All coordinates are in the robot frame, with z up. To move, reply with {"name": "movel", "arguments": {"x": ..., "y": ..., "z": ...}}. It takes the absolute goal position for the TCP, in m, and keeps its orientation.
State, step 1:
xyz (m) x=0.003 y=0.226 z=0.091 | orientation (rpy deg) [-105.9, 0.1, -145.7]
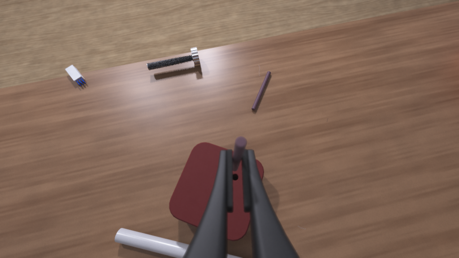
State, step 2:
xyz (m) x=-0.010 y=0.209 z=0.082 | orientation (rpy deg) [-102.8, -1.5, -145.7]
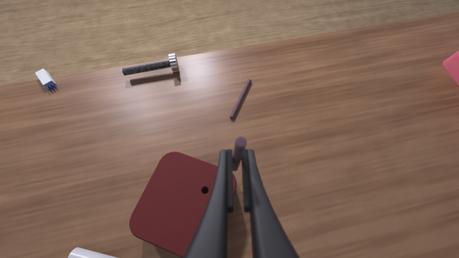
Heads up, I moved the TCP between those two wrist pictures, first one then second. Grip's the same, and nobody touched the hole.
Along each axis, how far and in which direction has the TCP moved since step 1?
x=-0.013 y=-0.017 z=-0.009
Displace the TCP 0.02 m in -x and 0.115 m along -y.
{"name": "movel", "arguments": {"x": -0.030, "y": 0.094, "z": 0.082}}
